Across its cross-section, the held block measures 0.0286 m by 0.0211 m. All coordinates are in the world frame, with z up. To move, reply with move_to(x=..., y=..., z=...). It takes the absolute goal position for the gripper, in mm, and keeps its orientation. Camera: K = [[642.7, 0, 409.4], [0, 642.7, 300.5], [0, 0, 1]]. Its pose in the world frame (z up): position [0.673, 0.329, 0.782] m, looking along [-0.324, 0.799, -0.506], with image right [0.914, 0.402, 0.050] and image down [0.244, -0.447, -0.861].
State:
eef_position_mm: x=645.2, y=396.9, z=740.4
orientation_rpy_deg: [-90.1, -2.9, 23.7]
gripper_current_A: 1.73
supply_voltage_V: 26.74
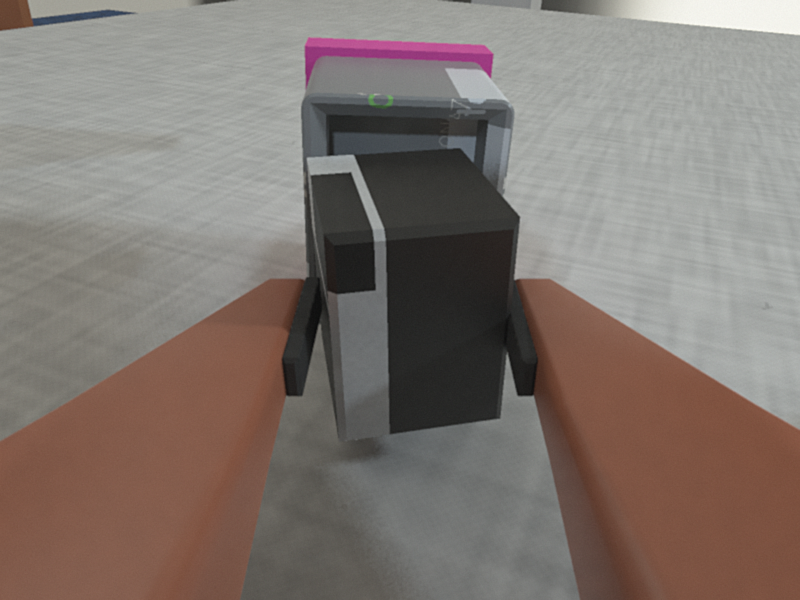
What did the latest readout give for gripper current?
1.73 A

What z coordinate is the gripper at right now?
740.4 mm

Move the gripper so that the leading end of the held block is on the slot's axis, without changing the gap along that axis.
move_to(x=647.6, y=398.1, z=743.2)
